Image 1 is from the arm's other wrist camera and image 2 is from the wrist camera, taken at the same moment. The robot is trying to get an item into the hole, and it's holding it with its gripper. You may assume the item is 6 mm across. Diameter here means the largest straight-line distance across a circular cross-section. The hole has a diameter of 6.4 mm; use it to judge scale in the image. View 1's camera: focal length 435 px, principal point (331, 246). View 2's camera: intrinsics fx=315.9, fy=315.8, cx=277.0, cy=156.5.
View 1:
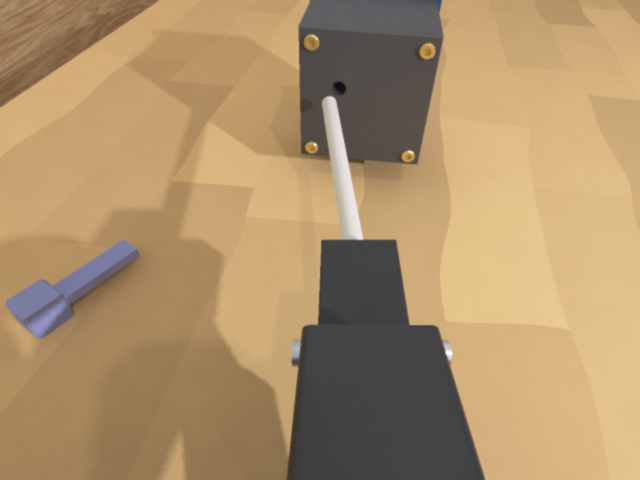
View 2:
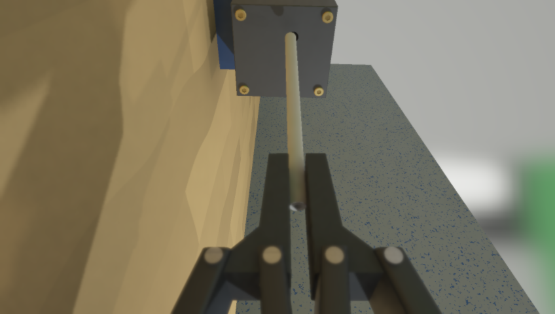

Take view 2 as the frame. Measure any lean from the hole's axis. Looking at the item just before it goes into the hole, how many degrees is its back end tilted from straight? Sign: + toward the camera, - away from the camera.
-11°

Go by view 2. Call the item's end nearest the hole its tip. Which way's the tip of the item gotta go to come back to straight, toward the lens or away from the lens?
Away

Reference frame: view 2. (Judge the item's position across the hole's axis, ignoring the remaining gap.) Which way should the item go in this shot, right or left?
It should go right.

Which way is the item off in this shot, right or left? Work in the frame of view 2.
It's off to the left.

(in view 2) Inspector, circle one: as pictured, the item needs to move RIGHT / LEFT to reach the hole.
Right

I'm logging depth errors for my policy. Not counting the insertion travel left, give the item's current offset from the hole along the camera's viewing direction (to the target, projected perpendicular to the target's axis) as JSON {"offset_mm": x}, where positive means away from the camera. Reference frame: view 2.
{"offset_mm": -3.4}
